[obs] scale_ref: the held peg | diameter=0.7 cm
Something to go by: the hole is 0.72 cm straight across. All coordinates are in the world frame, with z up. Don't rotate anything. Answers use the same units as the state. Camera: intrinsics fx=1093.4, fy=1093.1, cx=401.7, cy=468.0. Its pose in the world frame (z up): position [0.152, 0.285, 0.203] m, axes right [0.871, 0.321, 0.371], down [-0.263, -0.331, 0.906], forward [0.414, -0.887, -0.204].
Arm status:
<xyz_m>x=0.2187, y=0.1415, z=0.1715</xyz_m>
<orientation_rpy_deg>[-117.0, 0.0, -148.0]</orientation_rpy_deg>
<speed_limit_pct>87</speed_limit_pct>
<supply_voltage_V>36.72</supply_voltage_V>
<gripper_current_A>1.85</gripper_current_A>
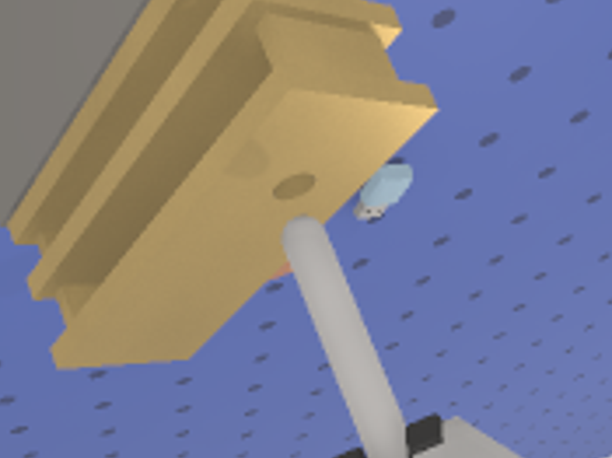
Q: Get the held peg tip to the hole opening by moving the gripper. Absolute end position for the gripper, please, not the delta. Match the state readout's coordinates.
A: x=0.2204, y=0.1417, z=0.1660

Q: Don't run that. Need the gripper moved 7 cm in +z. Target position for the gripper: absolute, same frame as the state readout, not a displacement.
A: x=0.2187, y=0.1415, z=0.2415
